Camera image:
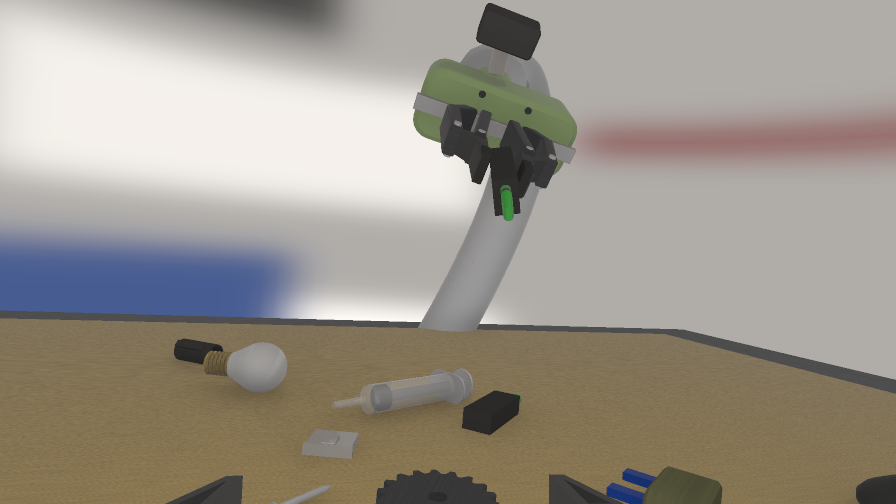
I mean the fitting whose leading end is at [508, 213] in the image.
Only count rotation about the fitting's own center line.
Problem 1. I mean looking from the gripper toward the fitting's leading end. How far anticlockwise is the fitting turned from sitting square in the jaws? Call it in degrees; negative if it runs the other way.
-27
